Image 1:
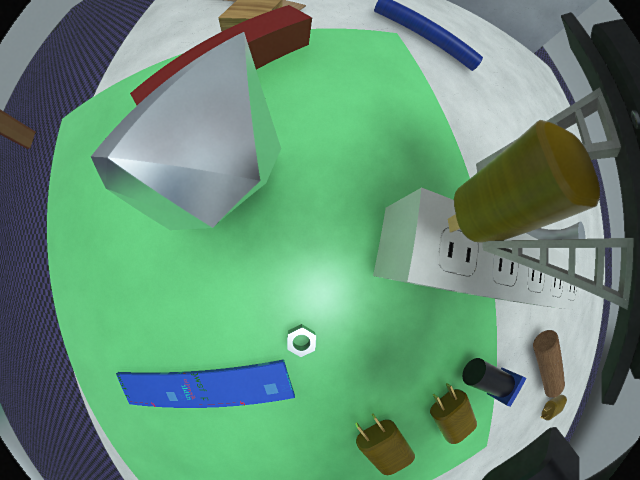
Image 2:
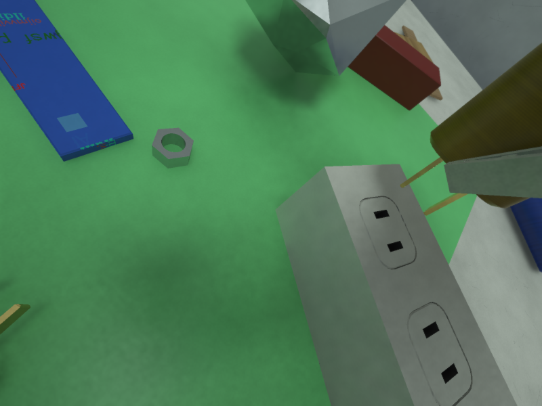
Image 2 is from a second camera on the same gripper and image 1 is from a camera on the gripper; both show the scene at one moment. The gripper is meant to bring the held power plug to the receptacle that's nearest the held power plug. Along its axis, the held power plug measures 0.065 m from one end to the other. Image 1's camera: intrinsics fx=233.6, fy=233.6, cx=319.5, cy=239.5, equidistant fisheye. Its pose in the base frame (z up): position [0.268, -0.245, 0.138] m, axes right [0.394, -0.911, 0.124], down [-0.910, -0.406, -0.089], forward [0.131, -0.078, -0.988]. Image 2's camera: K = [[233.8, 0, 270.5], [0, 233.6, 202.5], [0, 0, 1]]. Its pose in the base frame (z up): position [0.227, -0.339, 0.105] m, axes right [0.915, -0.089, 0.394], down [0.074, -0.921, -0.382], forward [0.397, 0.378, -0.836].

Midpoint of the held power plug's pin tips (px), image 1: [460, 225]
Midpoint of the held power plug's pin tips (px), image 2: [414, 198]

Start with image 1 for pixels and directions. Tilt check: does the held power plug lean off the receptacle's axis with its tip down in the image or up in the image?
Down

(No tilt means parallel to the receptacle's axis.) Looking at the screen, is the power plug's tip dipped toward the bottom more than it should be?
Yes
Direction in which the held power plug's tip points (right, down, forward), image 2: [-0.42, 0.52, 0.74]
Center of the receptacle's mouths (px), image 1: [459, 252]
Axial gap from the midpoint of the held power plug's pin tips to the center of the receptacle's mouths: 8 mm
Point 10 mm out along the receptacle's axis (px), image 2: [412, 221]
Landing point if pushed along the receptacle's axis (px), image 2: [396, 206]

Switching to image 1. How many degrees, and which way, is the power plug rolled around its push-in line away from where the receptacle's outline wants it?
15° counterclockwise.

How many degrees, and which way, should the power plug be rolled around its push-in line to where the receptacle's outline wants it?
15° clockwise.

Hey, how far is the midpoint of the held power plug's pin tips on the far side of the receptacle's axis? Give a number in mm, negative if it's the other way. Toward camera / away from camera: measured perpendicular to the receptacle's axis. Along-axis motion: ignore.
-4
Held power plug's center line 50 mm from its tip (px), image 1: [540, 182]
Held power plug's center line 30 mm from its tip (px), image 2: [508, 141]
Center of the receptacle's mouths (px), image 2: [388, 229]

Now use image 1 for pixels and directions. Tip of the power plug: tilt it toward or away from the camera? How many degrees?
Toward, 7°
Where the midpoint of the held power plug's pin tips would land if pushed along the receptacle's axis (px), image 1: [450, 227]
